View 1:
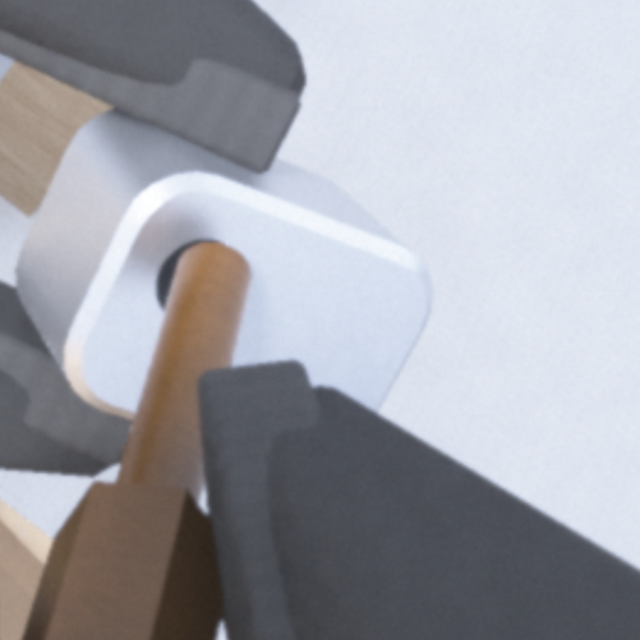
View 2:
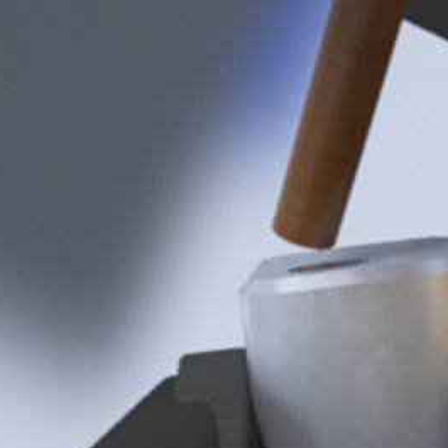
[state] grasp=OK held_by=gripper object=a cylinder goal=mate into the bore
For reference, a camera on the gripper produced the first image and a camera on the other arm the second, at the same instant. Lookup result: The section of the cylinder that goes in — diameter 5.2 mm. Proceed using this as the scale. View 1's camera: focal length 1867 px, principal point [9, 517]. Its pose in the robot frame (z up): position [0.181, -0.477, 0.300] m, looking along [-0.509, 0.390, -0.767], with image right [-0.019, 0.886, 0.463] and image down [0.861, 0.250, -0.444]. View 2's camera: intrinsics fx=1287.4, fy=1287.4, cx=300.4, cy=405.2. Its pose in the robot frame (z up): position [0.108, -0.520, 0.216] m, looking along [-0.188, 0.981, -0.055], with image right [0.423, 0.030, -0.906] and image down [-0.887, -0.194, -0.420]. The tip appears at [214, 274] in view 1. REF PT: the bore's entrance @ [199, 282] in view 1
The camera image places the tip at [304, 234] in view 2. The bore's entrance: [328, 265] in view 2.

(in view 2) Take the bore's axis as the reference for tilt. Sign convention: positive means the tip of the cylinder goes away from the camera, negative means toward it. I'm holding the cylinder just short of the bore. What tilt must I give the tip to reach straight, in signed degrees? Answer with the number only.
-20
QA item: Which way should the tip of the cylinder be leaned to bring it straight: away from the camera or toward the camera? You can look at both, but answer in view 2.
The tip should be leaned 20° toward the camera.
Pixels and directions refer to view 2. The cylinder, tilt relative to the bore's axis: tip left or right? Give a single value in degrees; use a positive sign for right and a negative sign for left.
-22
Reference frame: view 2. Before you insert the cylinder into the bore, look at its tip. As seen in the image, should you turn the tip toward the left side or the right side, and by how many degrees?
The right side, 22 degrees
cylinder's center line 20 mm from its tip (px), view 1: [165, 461]
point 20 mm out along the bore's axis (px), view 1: [302, 407]
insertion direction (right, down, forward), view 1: [-0.23, -0.49, 0.84]
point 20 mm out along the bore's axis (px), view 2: [296, 3]
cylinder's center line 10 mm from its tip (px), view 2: [338, 113]
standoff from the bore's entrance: 2.7 mm
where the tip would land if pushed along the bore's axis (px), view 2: [308, 268]
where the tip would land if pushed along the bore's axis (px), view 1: [202, 259]
